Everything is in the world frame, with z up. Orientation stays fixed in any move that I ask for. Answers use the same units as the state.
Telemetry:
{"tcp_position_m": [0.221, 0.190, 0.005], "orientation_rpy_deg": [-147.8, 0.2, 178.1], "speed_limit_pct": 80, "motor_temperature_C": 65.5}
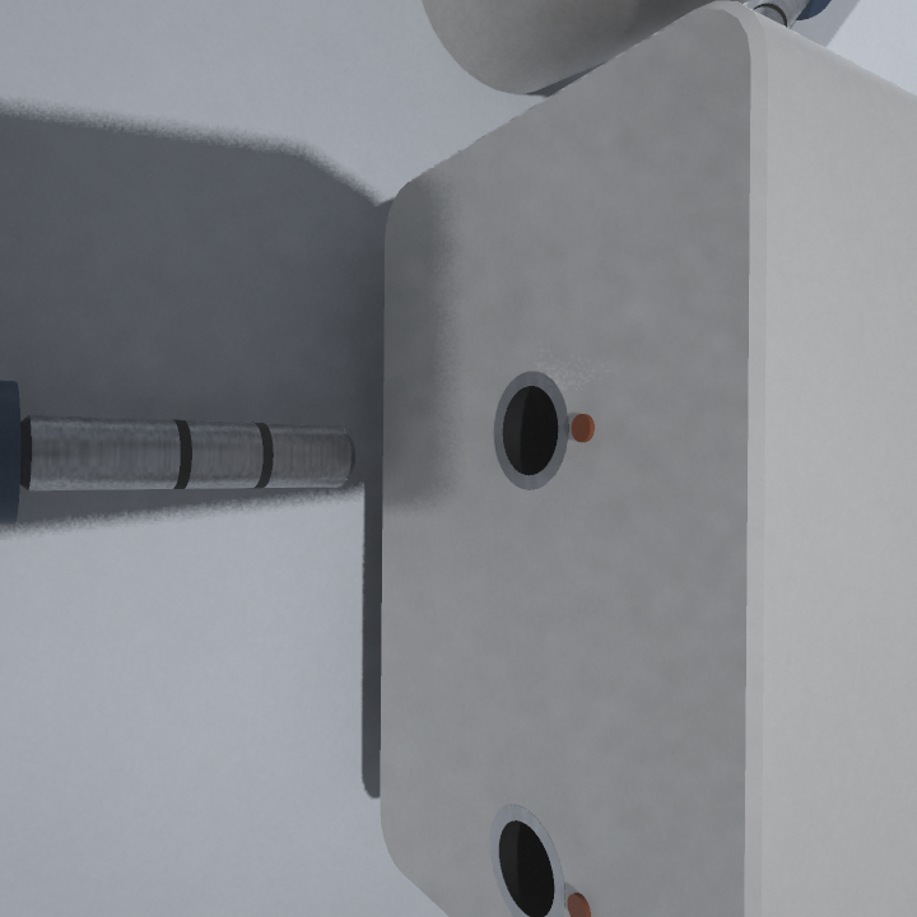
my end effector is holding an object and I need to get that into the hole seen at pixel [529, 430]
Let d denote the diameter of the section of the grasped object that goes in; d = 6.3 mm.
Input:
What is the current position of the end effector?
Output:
[0.221, 0.190, 0.005]
